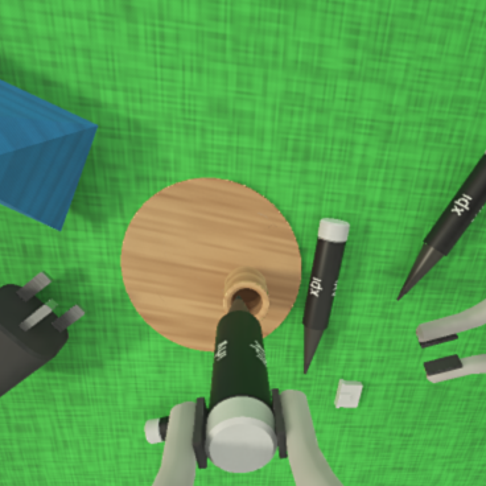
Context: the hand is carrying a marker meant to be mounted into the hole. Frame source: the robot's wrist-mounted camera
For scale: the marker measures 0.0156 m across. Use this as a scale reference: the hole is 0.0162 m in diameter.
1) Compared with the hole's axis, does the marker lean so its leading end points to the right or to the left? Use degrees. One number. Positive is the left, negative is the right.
0

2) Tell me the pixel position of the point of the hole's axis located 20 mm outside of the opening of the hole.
x=247, y=320

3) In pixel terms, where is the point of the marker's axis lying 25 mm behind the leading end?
x=238, y=320

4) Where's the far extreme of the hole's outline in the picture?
x=247, y=319

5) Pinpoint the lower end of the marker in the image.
x=238, y=297

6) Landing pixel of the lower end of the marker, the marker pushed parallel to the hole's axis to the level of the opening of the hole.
x=237, y=274

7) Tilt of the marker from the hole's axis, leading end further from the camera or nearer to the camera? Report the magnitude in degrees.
Further, 1°

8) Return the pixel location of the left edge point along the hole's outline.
x=230, y=305

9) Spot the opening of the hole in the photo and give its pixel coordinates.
x=246, y=304

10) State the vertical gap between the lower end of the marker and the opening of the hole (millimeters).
29.8 mm

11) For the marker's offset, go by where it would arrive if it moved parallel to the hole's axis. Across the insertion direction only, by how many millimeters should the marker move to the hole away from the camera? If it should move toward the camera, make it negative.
+15.5 mm

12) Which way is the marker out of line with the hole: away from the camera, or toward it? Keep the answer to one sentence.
It is out of line toward the camera.
